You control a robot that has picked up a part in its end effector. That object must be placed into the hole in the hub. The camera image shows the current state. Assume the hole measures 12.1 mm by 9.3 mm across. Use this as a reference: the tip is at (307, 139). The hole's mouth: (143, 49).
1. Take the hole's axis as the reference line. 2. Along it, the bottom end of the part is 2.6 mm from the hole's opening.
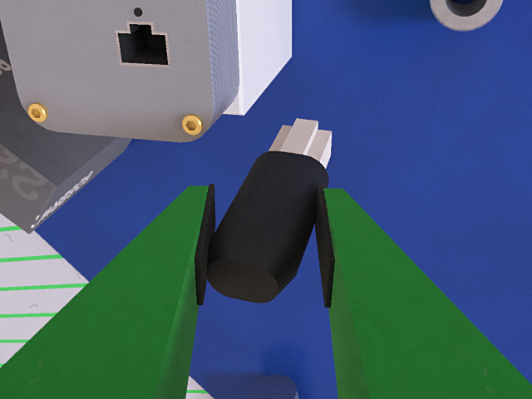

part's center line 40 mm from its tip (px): (256, 249)
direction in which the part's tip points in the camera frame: [0.28, -0.57, 0.77]
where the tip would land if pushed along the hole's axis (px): (309, 135)
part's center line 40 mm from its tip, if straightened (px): (263, 227)
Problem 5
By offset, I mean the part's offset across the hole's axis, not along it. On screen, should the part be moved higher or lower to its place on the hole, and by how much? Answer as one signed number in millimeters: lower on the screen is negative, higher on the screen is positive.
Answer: +17.9 mm
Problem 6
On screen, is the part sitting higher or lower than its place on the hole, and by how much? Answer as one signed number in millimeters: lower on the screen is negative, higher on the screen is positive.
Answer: -17.9 mm
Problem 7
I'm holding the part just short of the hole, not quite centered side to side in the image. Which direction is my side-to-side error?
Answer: Rightward.
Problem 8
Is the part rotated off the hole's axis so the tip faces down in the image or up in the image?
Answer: up
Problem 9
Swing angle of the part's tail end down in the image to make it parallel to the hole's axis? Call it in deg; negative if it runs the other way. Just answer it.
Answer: -7.3
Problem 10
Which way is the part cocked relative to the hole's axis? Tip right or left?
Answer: right
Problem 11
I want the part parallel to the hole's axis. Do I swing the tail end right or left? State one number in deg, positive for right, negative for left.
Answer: +1.8
